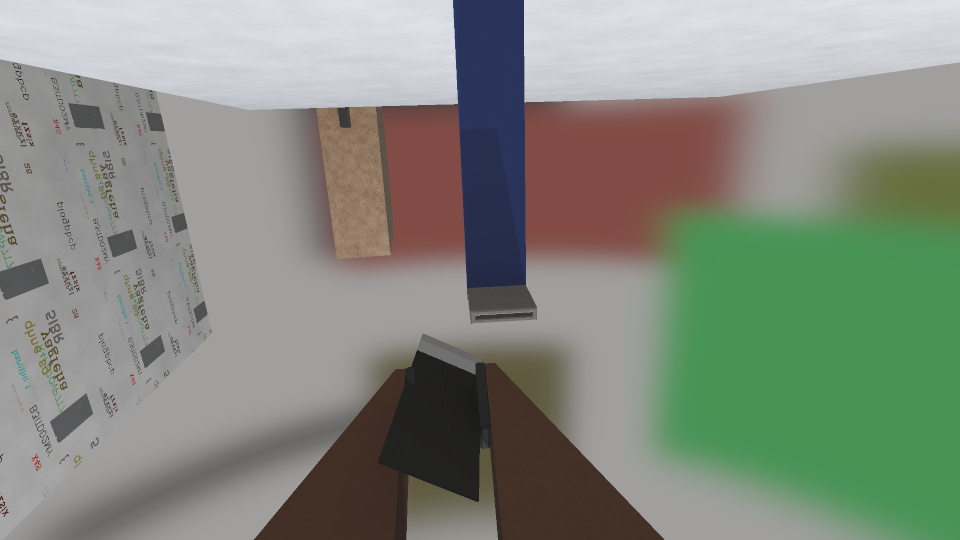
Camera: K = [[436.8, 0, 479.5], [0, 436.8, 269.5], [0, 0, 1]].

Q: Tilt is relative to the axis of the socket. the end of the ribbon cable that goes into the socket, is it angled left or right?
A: right

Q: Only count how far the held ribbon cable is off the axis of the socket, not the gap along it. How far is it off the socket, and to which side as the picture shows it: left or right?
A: 16 mm to the left

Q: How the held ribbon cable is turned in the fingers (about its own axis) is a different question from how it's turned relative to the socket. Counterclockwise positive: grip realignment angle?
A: +27.1°

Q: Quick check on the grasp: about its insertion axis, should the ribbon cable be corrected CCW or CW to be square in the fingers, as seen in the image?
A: CCW

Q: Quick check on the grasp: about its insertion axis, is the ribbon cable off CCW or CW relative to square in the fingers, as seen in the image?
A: CW

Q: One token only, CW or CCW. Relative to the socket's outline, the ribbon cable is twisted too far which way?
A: CW

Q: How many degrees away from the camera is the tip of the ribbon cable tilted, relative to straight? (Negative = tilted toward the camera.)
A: 2.8°
